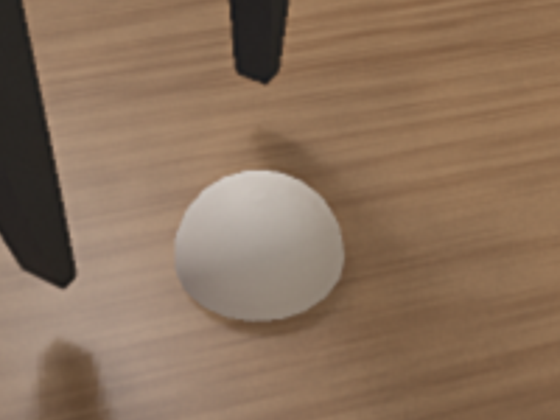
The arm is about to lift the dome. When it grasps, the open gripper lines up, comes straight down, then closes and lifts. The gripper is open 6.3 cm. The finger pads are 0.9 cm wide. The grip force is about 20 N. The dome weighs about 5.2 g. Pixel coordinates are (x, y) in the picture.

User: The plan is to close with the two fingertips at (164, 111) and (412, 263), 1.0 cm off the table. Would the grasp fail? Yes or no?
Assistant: Yes
